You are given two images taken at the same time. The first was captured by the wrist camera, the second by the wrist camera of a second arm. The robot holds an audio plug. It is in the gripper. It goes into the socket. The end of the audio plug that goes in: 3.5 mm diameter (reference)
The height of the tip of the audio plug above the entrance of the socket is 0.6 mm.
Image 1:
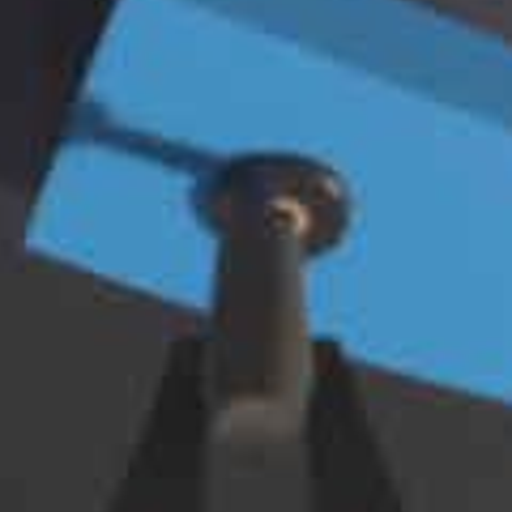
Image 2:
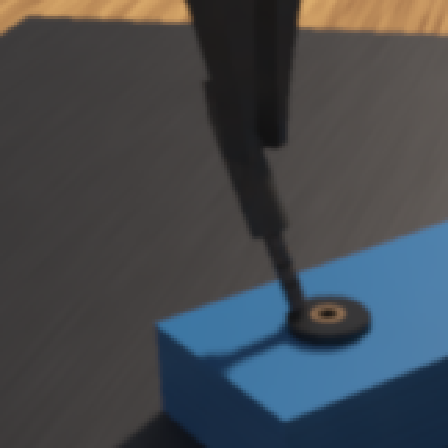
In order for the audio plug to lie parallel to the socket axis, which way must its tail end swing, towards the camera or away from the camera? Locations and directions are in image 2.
Towards
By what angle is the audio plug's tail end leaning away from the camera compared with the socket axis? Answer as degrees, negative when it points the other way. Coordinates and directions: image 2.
16
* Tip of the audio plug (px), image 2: (299, 309)
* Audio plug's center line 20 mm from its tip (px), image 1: (257, 276)
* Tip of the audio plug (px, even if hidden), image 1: (259, 191)
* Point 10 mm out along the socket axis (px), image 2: (325, 260)
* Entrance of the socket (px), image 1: (279, 219)
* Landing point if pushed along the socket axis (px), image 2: (299, 312)
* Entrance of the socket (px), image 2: (327, 313)
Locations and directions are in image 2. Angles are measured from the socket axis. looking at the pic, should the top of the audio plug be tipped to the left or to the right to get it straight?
right
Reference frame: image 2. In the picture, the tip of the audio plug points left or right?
right
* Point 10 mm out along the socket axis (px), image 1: (273, 292)
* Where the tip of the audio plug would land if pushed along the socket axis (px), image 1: (259, 187)
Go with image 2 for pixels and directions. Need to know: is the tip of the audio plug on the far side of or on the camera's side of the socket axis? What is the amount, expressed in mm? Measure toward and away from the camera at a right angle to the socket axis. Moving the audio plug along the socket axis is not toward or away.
0.5 mm to the far side
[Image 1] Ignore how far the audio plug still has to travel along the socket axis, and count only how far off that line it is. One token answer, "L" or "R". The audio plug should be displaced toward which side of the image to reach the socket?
R
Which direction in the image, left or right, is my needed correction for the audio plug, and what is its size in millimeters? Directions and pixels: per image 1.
Right, 2.3 mm
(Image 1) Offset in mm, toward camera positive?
4.1 mm
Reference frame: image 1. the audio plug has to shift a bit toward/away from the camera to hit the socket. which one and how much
away, 4.1 mm
